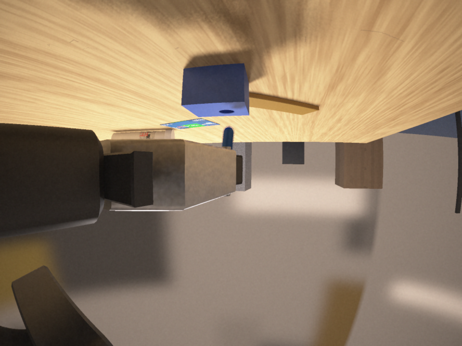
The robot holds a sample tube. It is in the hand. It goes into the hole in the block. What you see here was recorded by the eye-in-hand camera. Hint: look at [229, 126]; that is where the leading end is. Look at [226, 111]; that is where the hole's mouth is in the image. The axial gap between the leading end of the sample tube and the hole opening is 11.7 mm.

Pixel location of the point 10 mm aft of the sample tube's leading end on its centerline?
[227, 139]
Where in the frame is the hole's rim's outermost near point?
[226, 109]
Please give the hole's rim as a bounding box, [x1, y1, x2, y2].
[219, 109, 234, 113]
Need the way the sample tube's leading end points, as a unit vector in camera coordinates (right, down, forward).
[0.09, -1.00, -0.03]
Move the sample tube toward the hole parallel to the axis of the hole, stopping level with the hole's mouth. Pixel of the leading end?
[229, 110]
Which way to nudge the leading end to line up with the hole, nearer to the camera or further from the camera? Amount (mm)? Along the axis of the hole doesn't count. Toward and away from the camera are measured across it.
Hard to tell from this view: probably between 4.0 mm nearer and 10.0 mm further. A closer look or another angle would help.
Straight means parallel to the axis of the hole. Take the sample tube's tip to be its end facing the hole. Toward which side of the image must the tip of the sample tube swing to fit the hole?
Left
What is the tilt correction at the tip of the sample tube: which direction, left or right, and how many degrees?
Left, 5°
